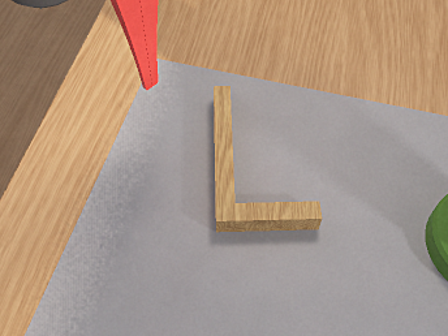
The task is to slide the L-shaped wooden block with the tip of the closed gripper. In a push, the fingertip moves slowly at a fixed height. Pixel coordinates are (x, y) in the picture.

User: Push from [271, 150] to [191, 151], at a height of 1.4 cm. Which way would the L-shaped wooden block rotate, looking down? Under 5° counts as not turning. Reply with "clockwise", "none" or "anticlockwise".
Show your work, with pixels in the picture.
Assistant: In the picture, it goes mostly left.
The center of mass is at [240, 173].
The push's line passes above the center of mass.
Pushing left, above the center of mass, turns it counterclockwise.
Answer: anticlockwise
